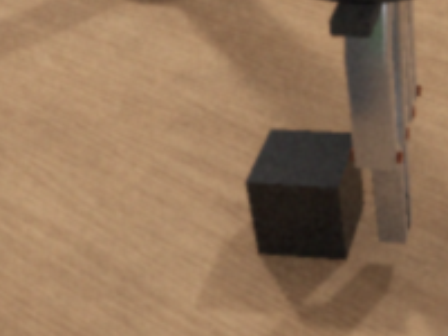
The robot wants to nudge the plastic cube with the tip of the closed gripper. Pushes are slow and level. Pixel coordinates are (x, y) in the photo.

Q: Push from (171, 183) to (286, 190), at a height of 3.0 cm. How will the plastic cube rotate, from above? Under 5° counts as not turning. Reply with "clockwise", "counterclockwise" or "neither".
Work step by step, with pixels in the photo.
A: In the photo, it goes mostly right.
The center of mass is at (308, 193). Projected to the push's height, it's at (305, 171).
The push's line passes below the center of mass.
Pushing right, below the center of mass, turns it counterclockwise.
Answer: counterclockwise
